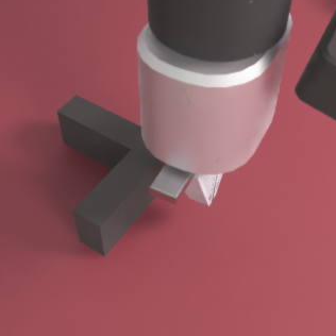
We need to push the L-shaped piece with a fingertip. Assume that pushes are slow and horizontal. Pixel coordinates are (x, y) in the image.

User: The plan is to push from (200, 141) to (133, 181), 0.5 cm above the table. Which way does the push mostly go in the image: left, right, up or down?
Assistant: left

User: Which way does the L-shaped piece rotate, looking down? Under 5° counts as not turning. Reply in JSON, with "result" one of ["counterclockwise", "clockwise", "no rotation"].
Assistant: {"result": "clockwise"}
